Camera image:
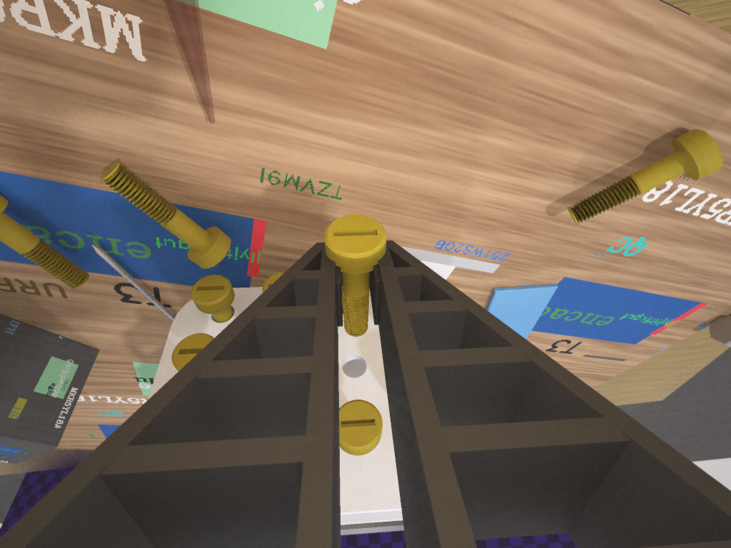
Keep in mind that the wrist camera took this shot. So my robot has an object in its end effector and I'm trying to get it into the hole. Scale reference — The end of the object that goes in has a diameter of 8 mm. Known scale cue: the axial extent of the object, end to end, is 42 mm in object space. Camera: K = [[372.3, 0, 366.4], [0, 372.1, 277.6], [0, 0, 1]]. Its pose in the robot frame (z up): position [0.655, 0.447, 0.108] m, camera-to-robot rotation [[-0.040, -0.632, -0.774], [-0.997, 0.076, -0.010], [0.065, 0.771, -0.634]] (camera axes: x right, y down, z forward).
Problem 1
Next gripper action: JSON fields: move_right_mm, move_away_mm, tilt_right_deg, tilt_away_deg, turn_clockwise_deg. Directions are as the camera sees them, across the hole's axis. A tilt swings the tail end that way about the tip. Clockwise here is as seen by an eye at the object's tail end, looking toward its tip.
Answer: {"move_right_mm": -0.7, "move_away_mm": -0.2, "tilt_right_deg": 0, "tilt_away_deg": 0, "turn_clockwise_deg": 0}
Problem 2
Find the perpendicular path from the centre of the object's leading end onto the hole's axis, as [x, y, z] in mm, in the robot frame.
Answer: [0.0, 0.7, 0.1]
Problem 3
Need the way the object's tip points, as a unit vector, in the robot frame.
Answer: [-1.00, 0.06, 0.00]
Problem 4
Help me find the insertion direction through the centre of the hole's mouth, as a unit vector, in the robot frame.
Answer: [-1.00, 0.06, 0.00]
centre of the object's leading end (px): (356, 326)
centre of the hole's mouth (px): (354, 366)
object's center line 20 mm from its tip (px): (355, 289)
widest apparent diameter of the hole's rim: 25 px
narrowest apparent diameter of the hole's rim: 23 px
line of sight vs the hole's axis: 26 degrees
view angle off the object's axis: 32 degrees
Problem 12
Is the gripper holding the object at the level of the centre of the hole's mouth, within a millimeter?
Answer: no
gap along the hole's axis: 0.0282 m
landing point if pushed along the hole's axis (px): (356, 365)
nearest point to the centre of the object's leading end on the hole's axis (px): (354, 327)
